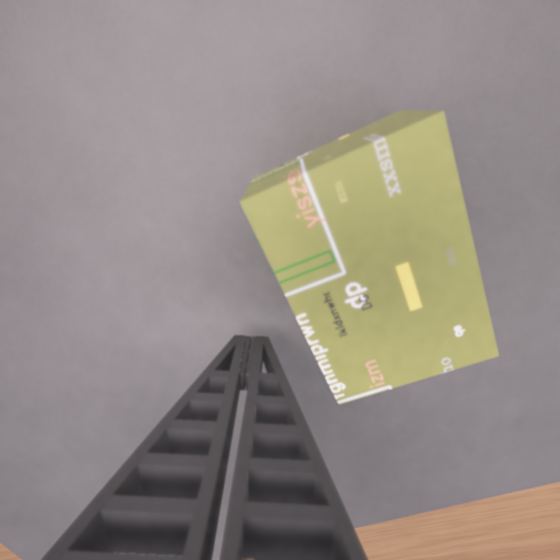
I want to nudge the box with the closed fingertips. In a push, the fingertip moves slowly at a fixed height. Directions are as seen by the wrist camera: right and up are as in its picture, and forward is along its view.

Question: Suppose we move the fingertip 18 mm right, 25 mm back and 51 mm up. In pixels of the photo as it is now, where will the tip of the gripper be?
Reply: [308, 184]

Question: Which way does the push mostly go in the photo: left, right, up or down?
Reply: up

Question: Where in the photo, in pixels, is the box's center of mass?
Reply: [368, 261]

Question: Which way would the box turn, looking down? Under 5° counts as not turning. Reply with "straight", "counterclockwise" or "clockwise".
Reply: clockwise
